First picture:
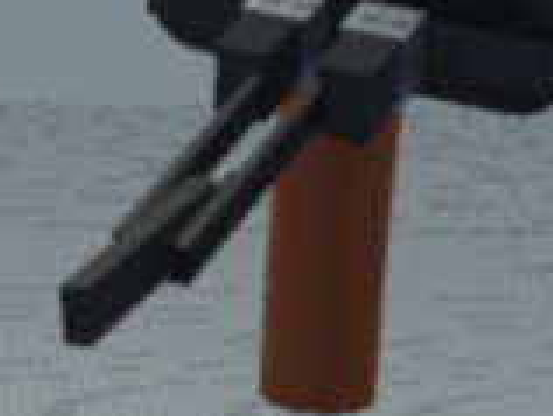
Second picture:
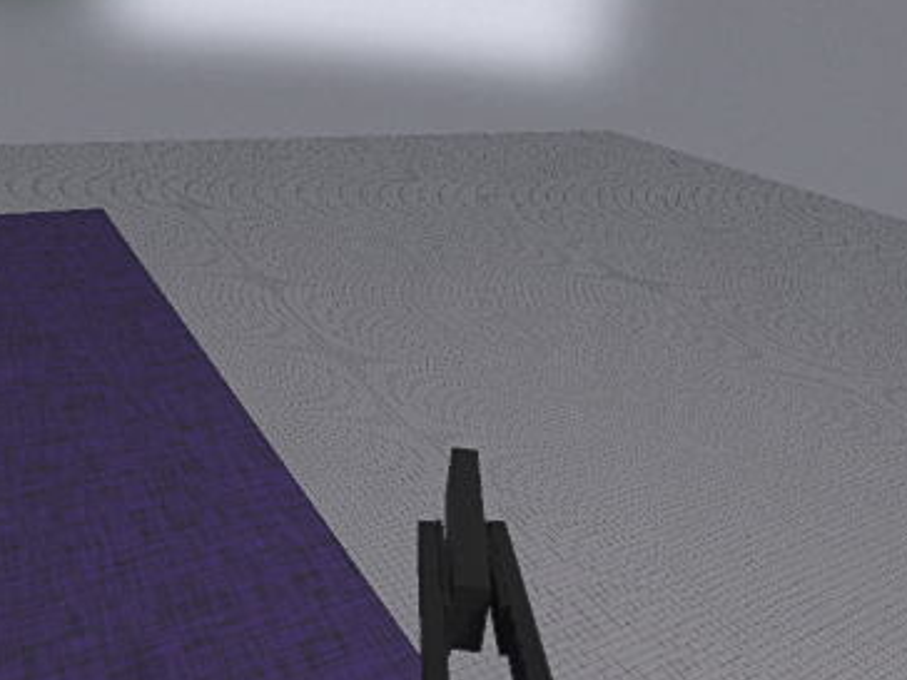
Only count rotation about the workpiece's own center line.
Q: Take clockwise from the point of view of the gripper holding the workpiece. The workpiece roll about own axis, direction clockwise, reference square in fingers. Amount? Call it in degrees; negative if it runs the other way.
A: 7
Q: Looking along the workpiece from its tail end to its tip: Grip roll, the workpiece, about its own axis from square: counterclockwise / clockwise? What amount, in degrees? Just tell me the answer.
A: clockwise, 7°
